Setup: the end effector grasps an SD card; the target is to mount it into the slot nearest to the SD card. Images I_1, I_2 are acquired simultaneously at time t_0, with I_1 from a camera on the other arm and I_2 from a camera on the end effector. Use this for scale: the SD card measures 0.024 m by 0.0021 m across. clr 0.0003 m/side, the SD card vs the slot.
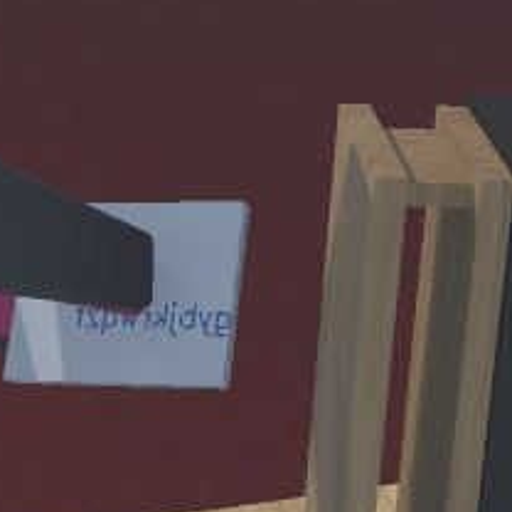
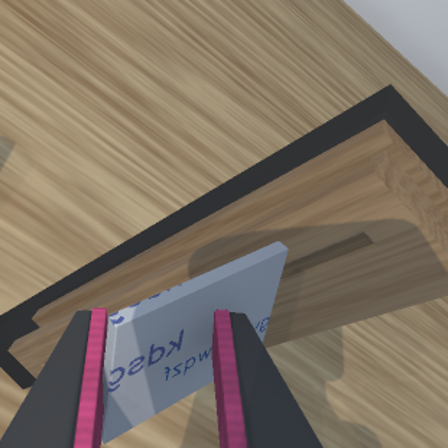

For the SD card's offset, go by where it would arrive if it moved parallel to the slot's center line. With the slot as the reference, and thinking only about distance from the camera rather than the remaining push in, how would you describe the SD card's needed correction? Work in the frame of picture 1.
Closer to the camera

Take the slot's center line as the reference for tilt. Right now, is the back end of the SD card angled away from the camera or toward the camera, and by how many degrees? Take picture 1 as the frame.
Away from the camera, 32.1 degrees
